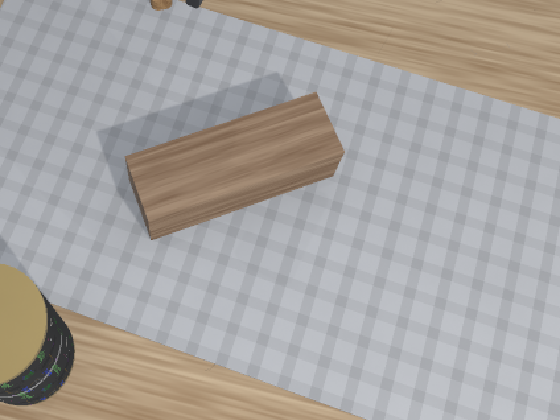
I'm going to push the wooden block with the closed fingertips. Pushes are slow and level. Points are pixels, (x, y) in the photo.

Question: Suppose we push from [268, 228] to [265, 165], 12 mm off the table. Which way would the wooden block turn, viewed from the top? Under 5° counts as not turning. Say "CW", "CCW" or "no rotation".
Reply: CCW

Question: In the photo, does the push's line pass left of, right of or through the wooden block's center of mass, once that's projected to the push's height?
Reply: Right of it

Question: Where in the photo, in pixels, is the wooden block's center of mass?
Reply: [233, 166]

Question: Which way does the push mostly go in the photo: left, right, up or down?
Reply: up
